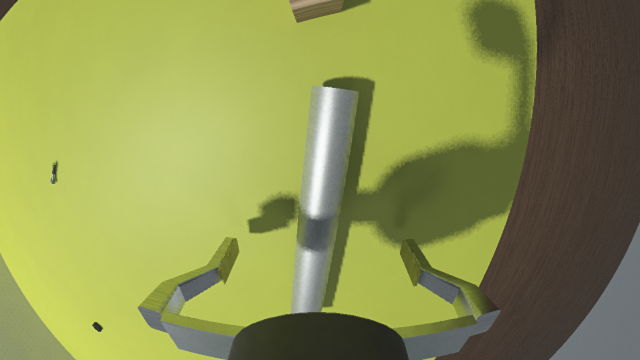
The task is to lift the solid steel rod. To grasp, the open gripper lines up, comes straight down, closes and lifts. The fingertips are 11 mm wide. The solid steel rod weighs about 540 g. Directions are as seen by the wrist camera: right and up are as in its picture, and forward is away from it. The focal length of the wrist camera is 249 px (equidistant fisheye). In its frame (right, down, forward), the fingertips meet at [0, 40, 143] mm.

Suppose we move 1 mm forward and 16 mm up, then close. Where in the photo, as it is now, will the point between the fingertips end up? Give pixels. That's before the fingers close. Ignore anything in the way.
[319, 221]

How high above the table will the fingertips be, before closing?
10 mm

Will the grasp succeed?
Yes
